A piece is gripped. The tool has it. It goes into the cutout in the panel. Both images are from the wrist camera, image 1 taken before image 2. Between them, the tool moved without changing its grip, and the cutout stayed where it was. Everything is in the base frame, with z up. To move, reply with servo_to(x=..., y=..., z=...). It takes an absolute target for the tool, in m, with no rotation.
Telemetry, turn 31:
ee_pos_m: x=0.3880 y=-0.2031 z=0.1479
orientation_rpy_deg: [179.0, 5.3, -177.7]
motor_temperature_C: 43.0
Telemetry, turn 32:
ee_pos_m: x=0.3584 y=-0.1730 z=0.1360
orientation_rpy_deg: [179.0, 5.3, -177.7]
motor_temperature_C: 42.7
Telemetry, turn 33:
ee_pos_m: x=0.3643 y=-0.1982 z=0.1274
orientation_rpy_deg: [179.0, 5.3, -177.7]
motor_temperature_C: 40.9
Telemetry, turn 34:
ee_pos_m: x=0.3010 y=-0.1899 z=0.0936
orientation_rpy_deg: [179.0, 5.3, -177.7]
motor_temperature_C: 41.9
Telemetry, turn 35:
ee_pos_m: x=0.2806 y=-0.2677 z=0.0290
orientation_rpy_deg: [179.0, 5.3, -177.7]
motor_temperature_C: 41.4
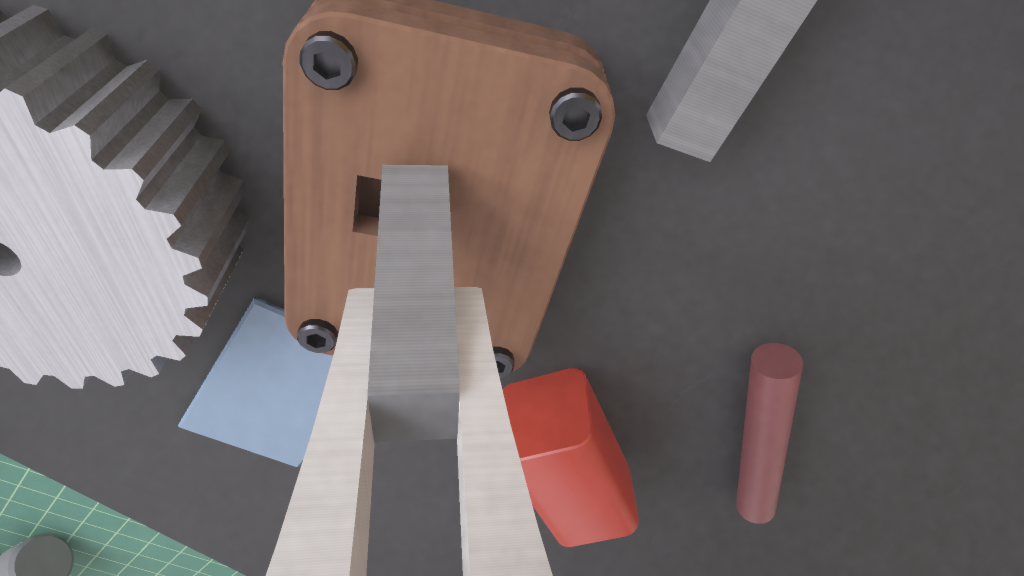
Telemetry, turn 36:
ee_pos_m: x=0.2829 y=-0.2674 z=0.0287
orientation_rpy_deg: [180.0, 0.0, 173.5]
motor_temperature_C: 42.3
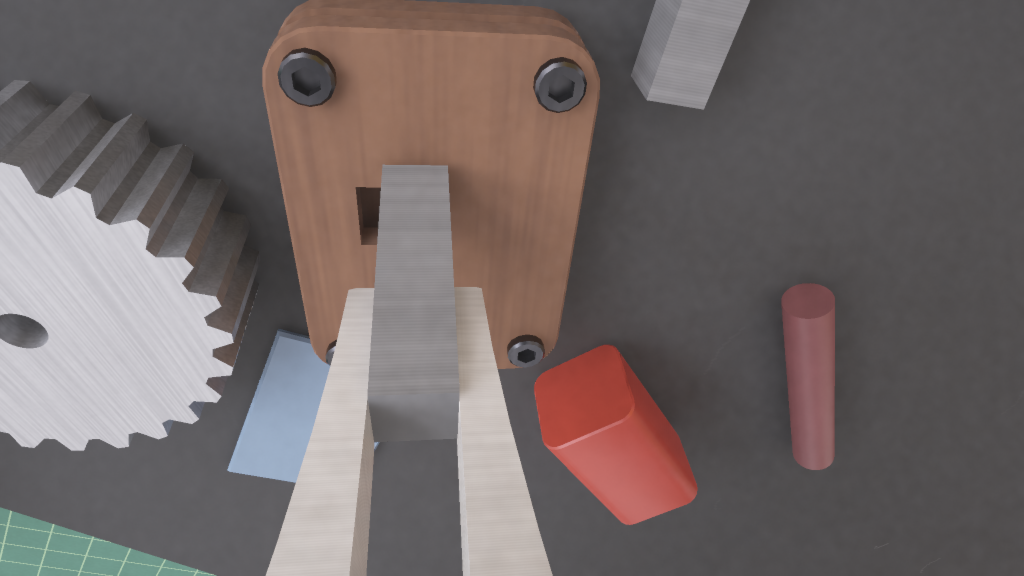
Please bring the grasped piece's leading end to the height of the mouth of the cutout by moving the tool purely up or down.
servo_to(x=0.2829, y=-0.2674, z=0.0280)

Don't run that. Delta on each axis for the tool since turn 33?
x=-0.0814 y=-0.0692 z=-0.0987

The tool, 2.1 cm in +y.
servo_to(x=0.2829, y=-0.2464, z=0.0287)
